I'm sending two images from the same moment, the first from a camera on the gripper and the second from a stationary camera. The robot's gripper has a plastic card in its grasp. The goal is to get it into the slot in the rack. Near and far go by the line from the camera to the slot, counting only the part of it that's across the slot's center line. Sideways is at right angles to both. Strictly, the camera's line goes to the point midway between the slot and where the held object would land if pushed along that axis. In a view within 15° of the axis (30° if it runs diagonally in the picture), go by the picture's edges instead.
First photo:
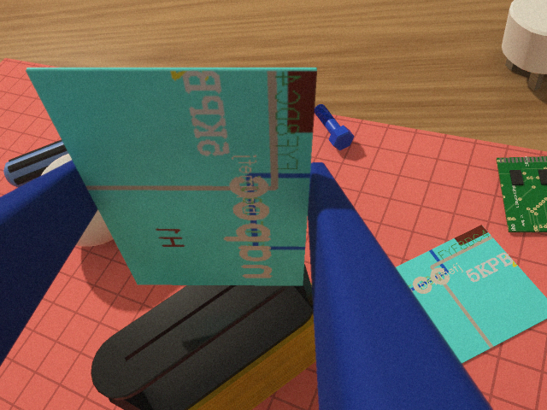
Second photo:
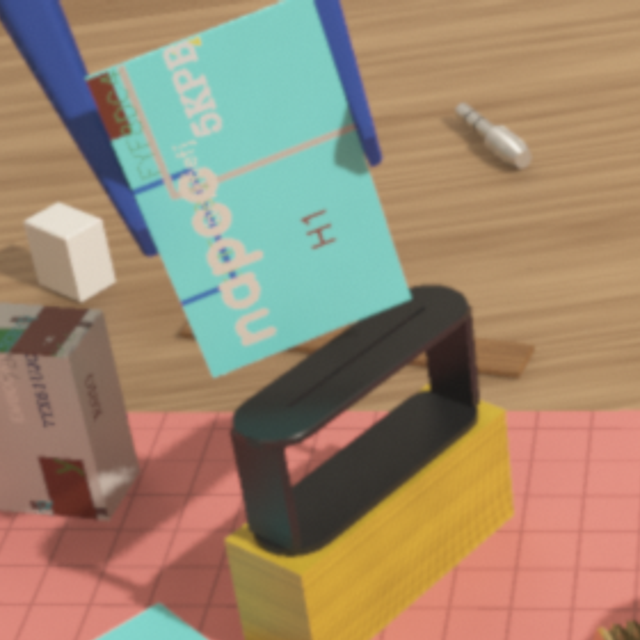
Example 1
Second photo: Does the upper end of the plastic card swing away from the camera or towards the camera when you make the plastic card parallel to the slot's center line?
away

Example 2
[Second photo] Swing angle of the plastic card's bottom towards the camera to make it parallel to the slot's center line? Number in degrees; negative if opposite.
2.2

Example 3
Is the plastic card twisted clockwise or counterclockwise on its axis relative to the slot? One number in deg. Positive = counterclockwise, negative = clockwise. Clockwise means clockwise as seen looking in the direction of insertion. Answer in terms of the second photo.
-34.4

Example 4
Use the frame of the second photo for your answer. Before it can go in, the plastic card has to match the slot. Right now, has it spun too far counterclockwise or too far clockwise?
clockwise

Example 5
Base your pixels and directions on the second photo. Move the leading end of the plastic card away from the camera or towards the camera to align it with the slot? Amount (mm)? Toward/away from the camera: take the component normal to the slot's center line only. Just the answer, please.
away, 6.0 mm

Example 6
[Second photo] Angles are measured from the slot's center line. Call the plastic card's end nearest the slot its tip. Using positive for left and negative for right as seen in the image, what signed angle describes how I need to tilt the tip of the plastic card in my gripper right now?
10.0°
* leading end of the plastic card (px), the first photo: [220, 284]
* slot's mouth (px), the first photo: [194, 311]
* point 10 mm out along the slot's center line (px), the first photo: [185, 299]
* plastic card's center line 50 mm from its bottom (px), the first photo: [198, 189]
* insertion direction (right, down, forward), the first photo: [0.18, 0.58, 0.80]
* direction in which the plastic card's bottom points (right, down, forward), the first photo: [0.01, 0.59, 0.81]
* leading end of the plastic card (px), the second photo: [312, 337]
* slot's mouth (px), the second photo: [358, 355]
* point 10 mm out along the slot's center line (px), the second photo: [354, 322]
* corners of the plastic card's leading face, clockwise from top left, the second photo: [218, 374], [405, 299], [406, 301], [218, 376]
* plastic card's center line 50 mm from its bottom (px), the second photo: [249, 170]
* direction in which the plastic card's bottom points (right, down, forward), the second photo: [0.23, 0.71, 0.66]
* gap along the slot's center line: 11.0 mm
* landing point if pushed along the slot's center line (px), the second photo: [318, 373]
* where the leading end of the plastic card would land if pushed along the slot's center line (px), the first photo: [229, 298]

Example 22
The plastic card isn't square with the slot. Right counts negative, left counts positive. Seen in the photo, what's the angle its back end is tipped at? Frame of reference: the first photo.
-8.4°

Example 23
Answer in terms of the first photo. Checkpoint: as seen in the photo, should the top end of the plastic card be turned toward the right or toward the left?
left
